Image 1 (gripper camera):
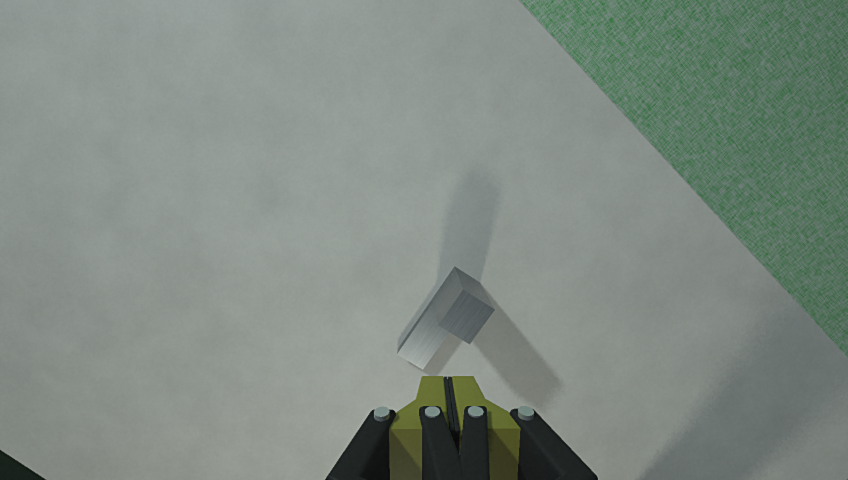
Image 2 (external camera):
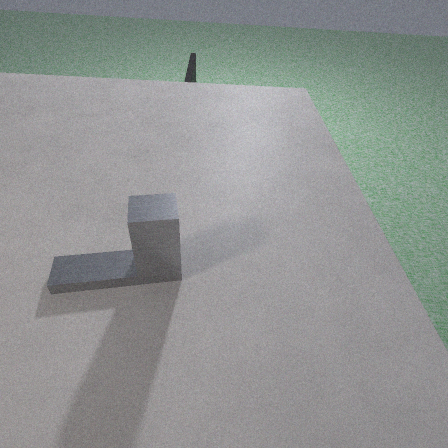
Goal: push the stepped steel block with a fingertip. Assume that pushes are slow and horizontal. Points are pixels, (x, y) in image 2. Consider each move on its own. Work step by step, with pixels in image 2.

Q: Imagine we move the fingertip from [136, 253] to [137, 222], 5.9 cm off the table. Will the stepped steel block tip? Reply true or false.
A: Center of mass: [142, 247]
The push is 5.9 cm up, and the edge of the base is 1.5 cm past the center of mass.
Tipping takes table friction over about 0.3, and most tables have more.
Answer: true

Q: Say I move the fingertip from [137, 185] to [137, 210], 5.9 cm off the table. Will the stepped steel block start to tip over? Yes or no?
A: Center of mass: [142, 247]
The push is 5.9 cm up, and the edge of the base is 1.5 cm past the center of mass.
Tipping takes table friction over about 0.3, and most tables have more.
Answer: Yes
